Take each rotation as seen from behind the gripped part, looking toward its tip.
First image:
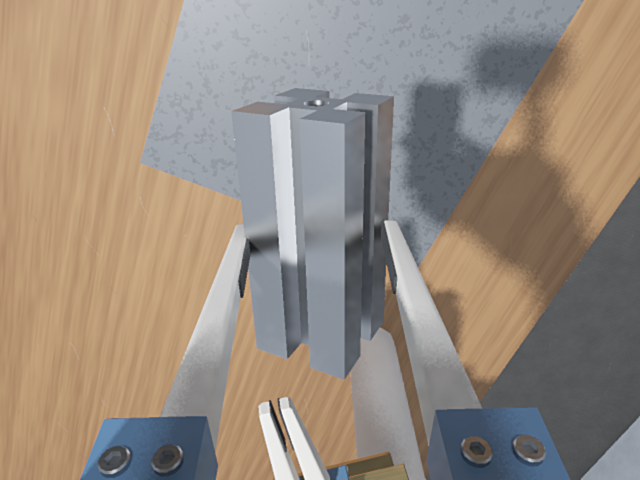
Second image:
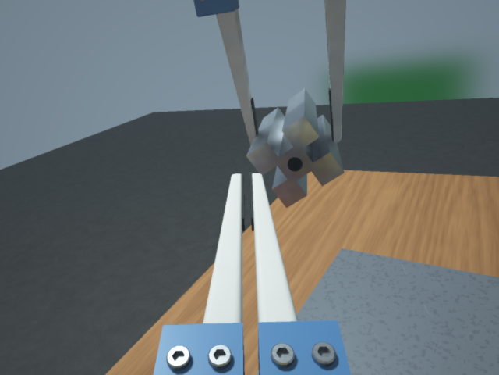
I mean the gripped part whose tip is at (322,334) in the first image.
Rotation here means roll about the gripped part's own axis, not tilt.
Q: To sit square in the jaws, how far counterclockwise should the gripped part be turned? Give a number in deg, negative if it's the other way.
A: 29
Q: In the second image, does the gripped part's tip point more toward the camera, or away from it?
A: toward
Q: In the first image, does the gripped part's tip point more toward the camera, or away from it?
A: away
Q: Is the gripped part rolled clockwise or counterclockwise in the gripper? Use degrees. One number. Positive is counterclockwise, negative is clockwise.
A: -29
